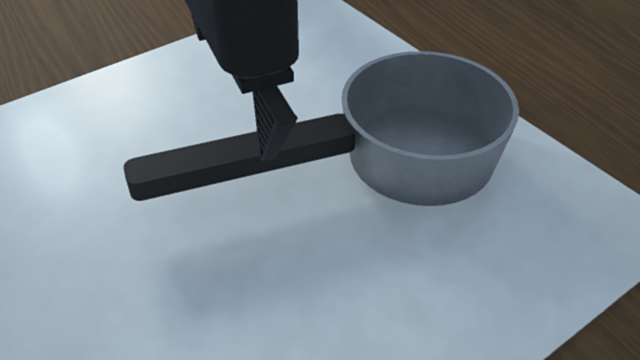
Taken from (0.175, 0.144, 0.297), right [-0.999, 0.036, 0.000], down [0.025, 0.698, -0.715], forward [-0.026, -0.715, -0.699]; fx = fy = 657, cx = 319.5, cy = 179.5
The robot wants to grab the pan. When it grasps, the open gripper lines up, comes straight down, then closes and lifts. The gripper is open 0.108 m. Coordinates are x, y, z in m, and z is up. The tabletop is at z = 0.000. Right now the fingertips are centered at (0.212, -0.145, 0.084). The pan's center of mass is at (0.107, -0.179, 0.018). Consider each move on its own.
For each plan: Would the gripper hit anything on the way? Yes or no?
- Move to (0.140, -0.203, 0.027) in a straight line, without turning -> Yes
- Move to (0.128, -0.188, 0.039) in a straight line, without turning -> Yes
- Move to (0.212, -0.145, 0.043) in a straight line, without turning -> No
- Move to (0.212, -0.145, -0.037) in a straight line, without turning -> Yes
